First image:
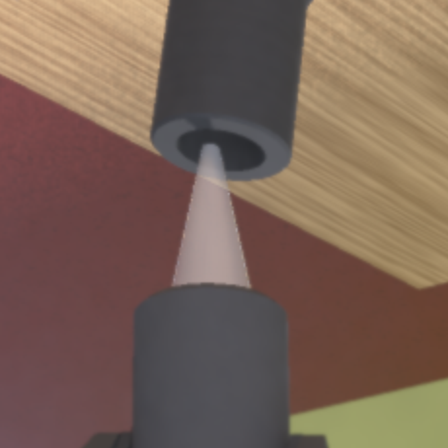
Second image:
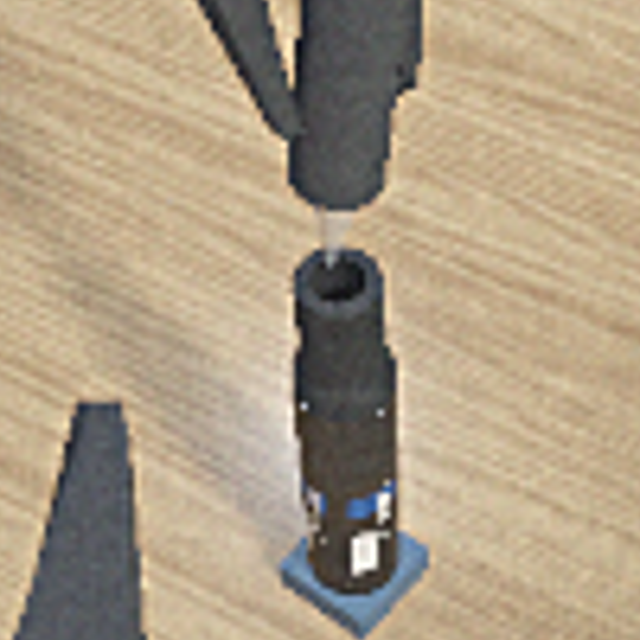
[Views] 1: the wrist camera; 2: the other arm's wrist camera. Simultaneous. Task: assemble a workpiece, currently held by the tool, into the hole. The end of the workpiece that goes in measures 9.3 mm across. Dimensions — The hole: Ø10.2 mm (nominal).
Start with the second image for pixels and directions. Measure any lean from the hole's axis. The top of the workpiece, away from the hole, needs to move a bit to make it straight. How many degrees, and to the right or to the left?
6° to the left

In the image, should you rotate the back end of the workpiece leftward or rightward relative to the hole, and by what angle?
Leftward, 6°

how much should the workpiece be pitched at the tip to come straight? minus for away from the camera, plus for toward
-3°

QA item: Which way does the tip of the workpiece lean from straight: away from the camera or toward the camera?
The tip leans 3° toward the camera.

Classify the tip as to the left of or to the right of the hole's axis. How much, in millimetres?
left, 1.4 mm

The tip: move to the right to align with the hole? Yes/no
yes

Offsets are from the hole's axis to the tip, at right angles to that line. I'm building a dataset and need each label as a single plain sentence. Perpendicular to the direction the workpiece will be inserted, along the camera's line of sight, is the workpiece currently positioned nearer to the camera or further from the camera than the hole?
It is positioned further from the camera.

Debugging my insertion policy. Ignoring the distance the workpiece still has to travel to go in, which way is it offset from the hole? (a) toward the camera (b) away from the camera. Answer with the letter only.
b
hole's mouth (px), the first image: [221, 150]
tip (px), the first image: [211, 148]
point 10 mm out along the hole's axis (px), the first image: [211, 228]
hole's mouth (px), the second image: [337, 279]
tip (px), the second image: [328, 262]
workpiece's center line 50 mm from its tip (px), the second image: [349, 40]
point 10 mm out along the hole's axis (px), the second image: [335, 242]
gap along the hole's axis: 1.4 mm
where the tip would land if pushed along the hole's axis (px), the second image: [329, 267]
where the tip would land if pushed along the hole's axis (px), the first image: [212, 137]

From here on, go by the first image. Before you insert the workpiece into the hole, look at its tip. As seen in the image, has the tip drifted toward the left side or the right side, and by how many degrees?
The left side, 6 degrees

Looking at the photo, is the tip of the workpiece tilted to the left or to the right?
To the left.
